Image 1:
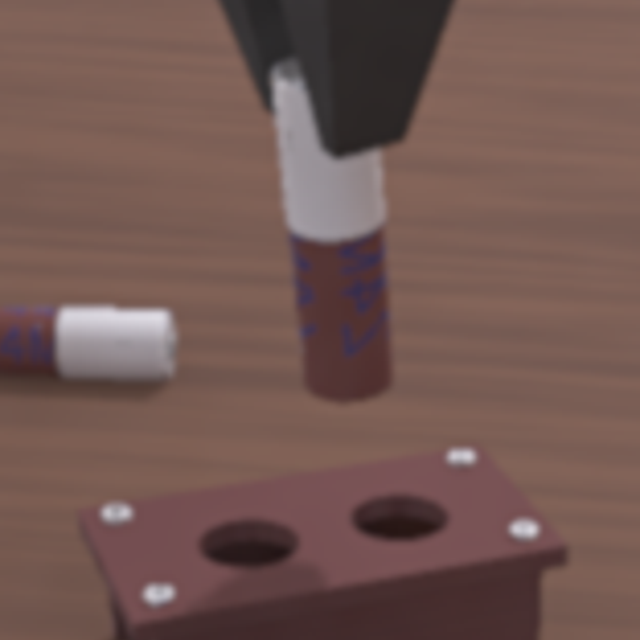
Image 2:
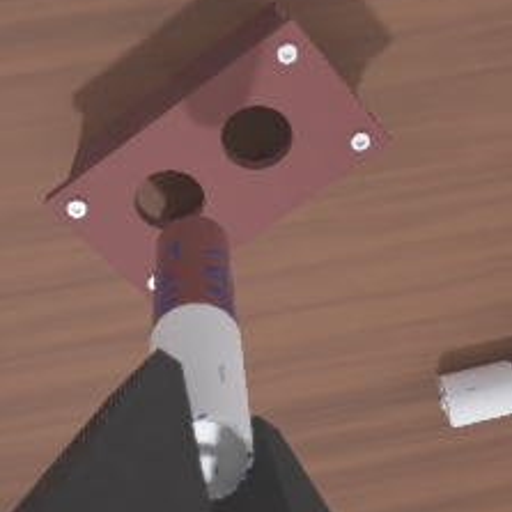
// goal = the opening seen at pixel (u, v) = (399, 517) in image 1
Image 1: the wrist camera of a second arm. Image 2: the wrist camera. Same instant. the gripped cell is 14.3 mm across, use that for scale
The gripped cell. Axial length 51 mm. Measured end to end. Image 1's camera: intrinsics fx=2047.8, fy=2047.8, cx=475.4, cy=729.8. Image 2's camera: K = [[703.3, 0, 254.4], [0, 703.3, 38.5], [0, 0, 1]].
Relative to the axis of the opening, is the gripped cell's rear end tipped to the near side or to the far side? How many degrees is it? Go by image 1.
near side, 5°

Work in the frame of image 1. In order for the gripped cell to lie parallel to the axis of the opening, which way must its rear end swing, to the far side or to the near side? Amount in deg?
far side, 5°

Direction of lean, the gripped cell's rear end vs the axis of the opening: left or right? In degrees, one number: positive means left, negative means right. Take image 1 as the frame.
+3

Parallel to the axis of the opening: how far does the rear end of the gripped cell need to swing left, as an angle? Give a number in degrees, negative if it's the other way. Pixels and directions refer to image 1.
-3

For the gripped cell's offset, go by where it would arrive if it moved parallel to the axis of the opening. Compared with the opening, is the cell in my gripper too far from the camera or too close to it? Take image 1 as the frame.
It's too close to the camera.

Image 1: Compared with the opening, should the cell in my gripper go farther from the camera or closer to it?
It should go farther from the camera.
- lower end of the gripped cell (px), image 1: (349, 382)
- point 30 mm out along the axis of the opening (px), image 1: (398, 349)
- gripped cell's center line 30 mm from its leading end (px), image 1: (334, 202)
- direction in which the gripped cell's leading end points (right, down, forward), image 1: [0.04, 0.78, 0.63]
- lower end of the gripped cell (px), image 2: (192, 247)
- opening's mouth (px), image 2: (169, 200)
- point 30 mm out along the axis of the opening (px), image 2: (163, 289)
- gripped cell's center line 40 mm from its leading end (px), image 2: (197, 402)
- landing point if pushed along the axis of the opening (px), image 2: (193, 174)
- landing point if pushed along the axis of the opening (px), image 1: (352, 531)

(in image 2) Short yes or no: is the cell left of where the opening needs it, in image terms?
No

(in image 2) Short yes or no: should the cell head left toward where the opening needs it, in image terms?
Yes

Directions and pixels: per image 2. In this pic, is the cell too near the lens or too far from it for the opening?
Too near
